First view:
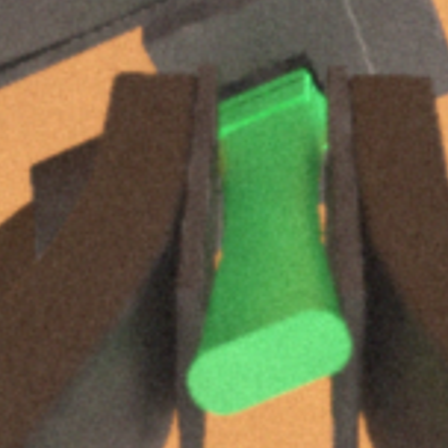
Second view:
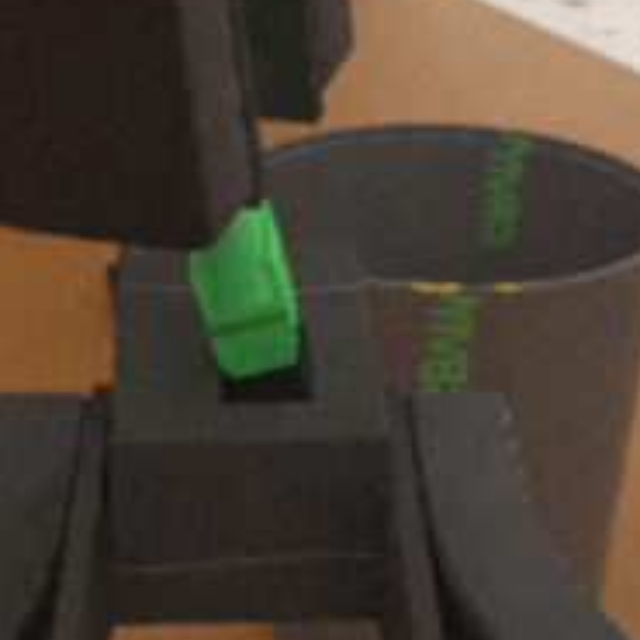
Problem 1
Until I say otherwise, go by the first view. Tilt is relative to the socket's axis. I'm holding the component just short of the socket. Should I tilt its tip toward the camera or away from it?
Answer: Toward the camera.
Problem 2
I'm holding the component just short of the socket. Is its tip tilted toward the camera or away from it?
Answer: Away from the camera.
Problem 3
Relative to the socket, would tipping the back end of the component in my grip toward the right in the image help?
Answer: Yes
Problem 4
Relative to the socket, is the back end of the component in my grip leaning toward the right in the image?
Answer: No
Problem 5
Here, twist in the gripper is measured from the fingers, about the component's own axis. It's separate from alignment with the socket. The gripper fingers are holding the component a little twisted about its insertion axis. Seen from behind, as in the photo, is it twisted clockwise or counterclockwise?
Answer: Counterclockwise
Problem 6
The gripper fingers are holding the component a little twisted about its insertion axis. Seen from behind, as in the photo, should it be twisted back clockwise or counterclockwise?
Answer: Clockwise
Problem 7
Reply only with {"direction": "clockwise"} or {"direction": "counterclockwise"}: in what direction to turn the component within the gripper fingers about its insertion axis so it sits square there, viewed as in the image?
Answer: {"direction": "clockwise"}
